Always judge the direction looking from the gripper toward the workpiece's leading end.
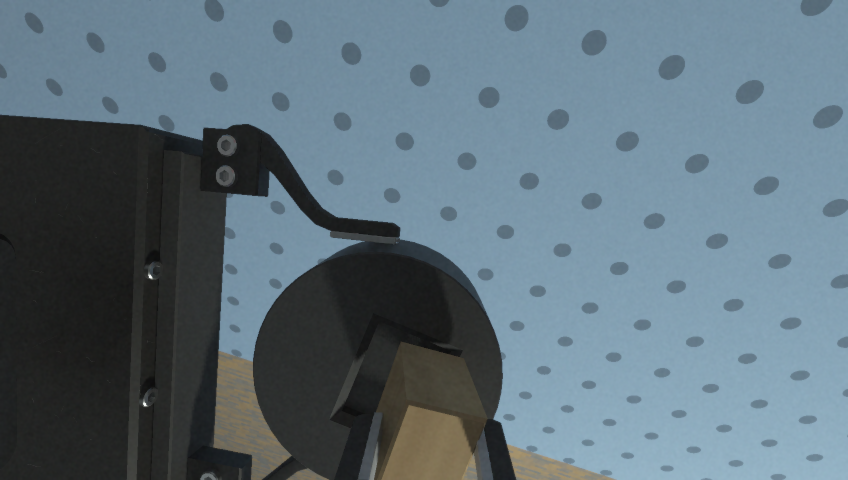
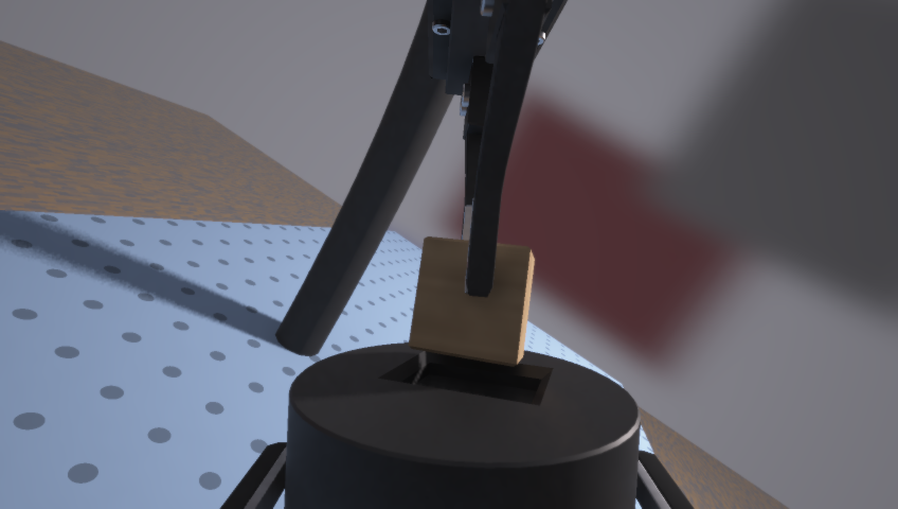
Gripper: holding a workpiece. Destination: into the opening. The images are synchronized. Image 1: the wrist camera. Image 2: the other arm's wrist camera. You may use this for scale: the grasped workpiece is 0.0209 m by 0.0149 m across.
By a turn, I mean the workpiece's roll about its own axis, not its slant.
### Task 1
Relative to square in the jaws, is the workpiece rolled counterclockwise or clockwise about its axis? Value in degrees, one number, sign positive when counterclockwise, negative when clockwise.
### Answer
-18
